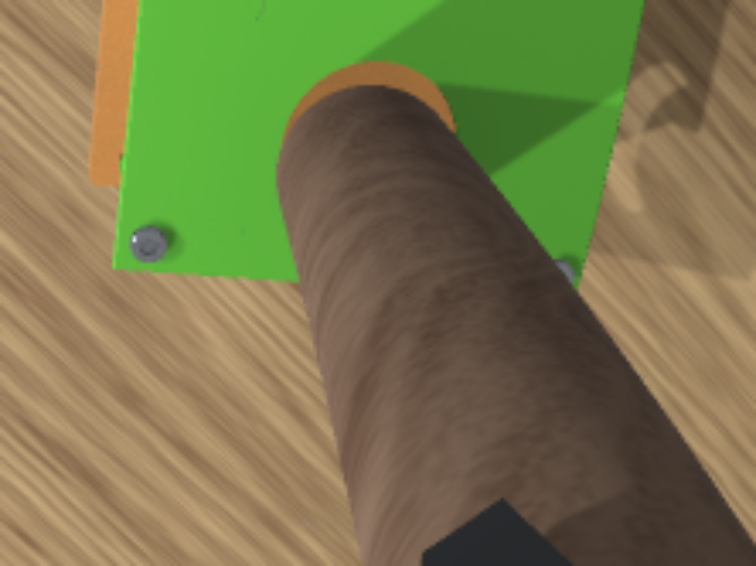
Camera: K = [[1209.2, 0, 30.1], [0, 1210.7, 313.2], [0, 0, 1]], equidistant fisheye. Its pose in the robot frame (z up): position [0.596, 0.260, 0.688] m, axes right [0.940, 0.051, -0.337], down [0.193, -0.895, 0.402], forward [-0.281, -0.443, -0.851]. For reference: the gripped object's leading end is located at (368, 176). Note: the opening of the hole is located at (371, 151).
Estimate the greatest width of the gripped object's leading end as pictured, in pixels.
185
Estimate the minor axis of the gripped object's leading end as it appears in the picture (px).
177
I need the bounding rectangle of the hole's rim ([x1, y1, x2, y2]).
[281, 61, 458, 236]
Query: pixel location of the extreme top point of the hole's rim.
(380, 61)
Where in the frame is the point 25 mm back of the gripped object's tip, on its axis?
(394, 228)
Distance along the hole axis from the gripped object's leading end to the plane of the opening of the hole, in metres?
0.0076 m
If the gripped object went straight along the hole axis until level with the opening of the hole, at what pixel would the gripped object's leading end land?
(357, 160)
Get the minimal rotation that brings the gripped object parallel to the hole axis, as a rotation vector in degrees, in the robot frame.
[2, 6, -1]
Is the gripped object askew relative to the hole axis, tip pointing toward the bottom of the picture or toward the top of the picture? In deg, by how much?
3° down
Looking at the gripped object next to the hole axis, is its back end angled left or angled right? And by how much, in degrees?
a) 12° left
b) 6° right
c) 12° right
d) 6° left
d
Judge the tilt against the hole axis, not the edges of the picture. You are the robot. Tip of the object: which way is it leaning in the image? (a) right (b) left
a
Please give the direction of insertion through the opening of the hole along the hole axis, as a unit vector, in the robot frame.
[-0.33, 0.01, -0.95]
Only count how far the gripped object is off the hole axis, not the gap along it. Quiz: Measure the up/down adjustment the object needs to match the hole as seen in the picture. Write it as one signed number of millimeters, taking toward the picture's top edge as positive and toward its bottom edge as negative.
+1.8 mm
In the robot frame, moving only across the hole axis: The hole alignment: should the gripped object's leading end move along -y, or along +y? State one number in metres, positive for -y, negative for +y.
-0.0019
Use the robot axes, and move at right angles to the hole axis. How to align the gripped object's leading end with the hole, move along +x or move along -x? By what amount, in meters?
0.0020 m +x
